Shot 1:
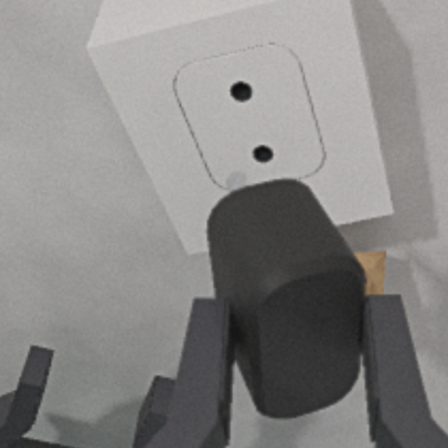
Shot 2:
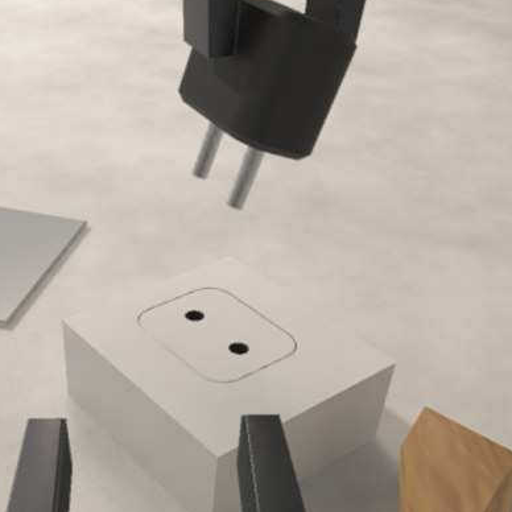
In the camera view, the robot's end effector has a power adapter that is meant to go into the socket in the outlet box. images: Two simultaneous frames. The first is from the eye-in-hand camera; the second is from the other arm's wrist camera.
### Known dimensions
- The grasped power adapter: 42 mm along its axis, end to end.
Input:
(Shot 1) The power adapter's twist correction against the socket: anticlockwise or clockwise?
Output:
The twist correction is anticlockwise.

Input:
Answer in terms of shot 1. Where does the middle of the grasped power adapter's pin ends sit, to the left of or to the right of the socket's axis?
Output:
left

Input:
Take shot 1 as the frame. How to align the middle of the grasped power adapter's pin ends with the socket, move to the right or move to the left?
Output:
right

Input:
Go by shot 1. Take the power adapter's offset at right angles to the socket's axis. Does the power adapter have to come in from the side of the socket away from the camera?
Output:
No

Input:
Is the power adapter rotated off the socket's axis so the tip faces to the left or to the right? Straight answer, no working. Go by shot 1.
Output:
left

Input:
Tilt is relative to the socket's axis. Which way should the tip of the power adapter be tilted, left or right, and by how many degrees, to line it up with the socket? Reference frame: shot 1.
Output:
Right, 20 degrees

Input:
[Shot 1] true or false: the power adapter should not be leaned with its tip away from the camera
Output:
true

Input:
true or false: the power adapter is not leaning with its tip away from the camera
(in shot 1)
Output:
false

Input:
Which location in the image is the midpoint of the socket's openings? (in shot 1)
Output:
(252, 124)

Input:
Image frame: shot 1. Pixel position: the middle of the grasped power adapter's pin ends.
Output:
(239, 215)

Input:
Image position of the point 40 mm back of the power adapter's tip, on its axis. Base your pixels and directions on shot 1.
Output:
(306, 342)

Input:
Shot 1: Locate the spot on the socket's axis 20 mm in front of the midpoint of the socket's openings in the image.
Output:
(250, 171)

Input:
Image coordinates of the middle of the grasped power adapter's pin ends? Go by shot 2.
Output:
(215, 191)

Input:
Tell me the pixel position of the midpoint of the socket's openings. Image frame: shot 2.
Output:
(216, 331)

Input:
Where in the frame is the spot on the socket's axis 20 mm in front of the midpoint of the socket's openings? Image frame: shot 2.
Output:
(221, 268)

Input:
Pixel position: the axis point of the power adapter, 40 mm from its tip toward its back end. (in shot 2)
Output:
(281, 17)

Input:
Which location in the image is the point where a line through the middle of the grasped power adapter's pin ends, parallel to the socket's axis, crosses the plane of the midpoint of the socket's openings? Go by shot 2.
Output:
(205, 326)

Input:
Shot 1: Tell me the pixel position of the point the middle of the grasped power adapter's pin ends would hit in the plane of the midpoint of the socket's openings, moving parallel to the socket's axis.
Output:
(245, 113)

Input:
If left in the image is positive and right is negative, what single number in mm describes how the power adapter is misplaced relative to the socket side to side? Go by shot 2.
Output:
+3.0 mm

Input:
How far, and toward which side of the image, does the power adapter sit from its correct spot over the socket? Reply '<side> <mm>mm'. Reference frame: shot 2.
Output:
left 3.0mm
